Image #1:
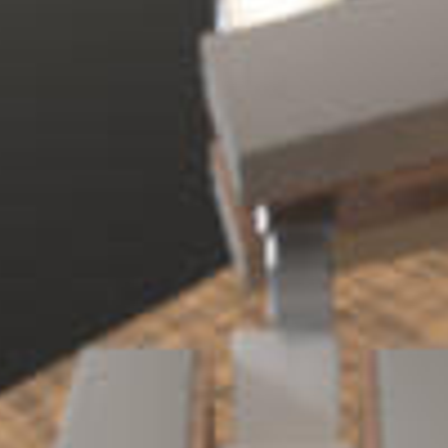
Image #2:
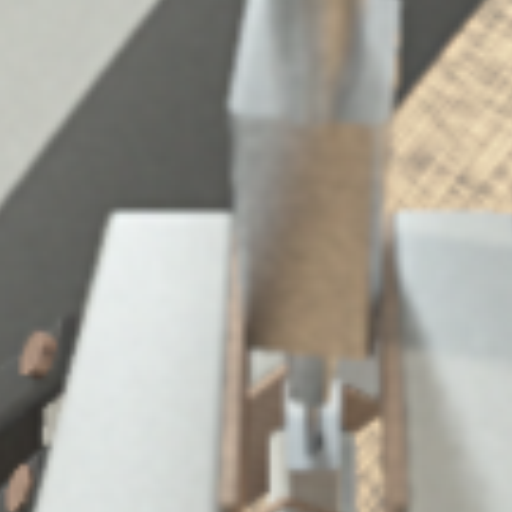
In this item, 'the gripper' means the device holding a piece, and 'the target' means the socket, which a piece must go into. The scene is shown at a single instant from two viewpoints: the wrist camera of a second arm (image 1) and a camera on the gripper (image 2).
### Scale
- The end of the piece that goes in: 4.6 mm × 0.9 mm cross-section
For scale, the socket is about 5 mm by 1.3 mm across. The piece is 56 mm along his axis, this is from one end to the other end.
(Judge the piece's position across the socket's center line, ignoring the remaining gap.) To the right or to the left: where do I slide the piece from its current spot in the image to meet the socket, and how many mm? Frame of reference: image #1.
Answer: To the left, 1.1 mm
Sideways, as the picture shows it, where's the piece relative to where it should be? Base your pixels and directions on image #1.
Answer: Too far right
